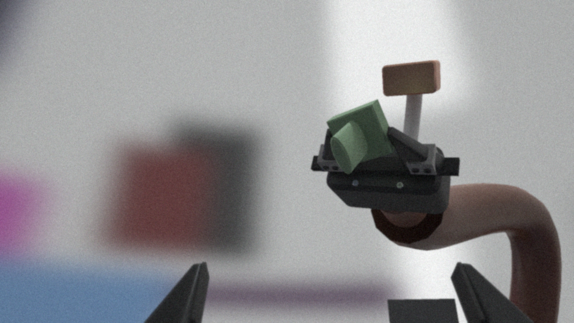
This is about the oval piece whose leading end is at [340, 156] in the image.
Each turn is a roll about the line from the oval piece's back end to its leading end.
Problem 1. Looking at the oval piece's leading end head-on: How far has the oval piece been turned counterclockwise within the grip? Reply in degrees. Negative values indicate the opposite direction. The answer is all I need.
17.3
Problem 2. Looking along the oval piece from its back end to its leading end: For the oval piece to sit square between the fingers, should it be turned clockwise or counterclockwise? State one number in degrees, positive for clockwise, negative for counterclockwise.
-17.3
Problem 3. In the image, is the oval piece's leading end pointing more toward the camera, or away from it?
Toward
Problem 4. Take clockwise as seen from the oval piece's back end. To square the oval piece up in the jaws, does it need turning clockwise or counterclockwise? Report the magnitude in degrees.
Counterclockwise, 17.3 degrees
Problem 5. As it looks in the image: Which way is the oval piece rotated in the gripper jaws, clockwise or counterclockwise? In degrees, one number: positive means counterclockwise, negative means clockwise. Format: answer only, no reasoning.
17.3
